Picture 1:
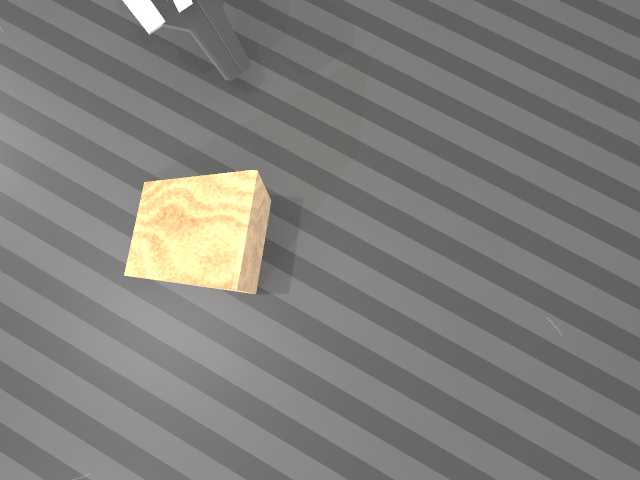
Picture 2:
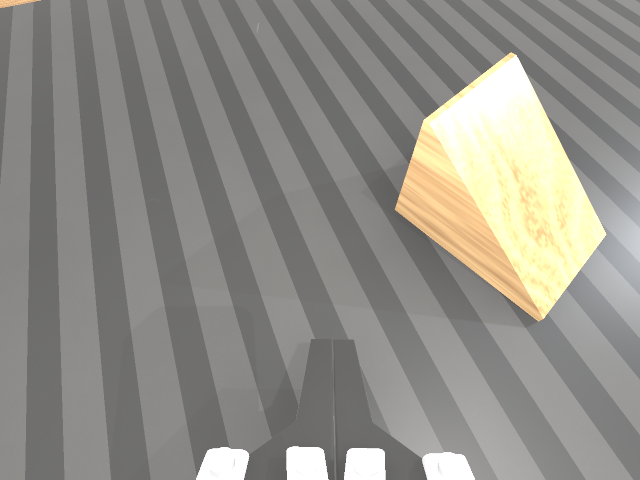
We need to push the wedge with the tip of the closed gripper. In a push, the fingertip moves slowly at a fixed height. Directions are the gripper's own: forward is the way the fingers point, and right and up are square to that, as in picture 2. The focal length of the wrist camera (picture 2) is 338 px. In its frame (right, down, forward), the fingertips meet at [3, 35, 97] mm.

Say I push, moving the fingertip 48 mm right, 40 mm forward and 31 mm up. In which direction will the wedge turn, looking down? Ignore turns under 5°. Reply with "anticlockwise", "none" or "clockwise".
none

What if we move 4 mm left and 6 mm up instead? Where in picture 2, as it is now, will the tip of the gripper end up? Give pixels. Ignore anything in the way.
[319, 344]

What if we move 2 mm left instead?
[323, 360]
